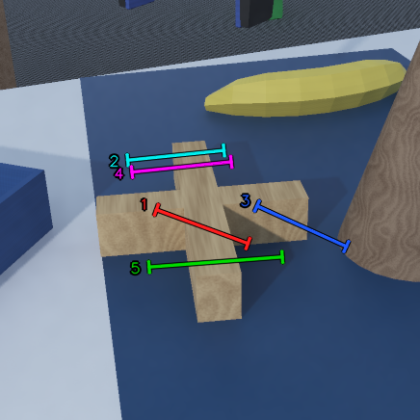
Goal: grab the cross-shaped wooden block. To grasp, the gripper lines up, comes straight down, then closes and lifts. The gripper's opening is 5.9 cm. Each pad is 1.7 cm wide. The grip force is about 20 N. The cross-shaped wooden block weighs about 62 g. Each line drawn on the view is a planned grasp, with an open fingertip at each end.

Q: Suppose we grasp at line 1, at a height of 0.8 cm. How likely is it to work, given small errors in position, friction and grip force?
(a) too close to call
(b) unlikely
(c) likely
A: c
